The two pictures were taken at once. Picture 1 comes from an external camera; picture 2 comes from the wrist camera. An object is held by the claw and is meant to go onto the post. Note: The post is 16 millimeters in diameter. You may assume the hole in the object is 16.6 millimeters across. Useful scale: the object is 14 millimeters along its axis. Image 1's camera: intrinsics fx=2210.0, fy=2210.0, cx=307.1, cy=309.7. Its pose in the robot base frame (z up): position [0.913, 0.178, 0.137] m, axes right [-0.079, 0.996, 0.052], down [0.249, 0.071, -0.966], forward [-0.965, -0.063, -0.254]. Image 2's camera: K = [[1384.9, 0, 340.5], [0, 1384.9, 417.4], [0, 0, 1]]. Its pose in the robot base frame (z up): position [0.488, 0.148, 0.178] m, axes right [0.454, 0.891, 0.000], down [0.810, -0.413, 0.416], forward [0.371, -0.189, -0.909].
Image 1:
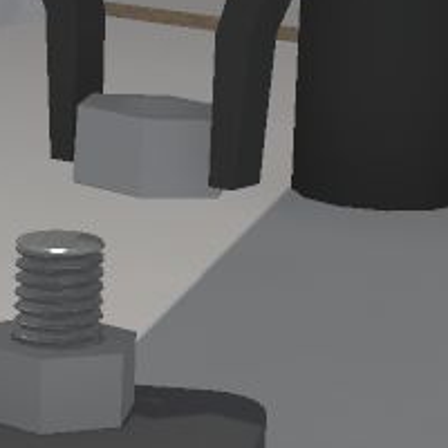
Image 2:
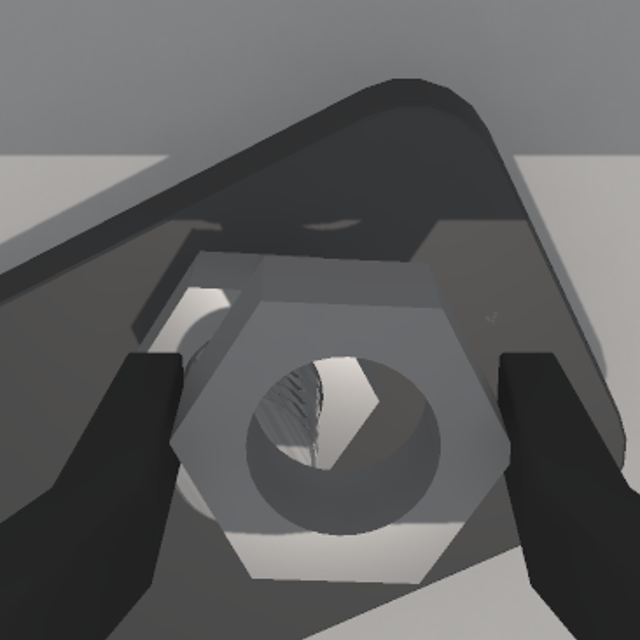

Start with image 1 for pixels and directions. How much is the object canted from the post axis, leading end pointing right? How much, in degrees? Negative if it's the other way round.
-3

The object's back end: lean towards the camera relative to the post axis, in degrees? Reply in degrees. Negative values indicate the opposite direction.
-1

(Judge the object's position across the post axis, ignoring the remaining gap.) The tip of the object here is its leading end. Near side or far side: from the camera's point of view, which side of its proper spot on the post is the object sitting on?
Far side

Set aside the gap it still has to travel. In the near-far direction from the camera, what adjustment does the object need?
Move it nearer the camera.

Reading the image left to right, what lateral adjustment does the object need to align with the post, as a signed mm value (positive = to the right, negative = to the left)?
-15.6 mm

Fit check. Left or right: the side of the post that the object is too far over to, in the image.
Right

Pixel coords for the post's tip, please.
[60, 239]

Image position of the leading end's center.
[151, 183]

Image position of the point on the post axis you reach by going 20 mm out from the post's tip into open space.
[63, 126]

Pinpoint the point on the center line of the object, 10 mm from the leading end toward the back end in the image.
[156, 127]

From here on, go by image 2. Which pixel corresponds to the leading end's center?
[339, 390]

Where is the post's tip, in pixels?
[241, 463]

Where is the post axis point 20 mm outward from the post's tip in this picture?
[227, 561]

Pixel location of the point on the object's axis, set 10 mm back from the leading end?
[342, 432]

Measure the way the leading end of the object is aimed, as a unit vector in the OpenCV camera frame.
[-0.03, -0.38, 0.92]

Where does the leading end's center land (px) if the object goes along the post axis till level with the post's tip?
[339, 351]

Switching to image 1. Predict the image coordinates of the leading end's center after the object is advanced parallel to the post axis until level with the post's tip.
[149, 236]
